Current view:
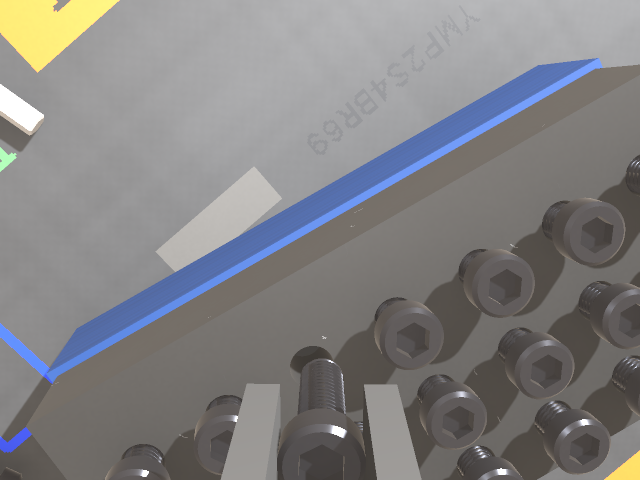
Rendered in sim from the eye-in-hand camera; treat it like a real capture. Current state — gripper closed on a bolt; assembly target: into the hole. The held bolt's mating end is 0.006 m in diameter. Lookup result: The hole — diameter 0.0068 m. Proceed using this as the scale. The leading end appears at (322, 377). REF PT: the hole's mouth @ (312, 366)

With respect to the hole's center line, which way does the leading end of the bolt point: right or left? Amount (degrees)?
8 deg right
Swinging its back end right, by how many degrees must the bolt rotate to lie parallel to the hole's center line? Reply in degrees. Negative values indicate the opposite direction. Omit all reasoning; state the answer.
8
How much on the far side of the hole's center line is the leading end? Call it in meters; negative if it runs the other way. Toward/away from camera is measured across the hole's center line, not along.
-0.003
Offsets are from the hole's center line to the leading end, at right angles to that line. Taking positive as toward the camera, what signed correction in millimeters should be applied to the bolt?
-3 mm
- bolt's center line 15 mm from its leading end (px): (321, 433)
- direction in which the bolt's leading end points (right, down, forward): [0.00, -0.22, 0.98]
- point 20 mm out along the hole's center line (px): (332, 431)
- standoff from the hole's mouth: 0.010 m
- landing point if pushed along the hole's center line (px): (312, 349)
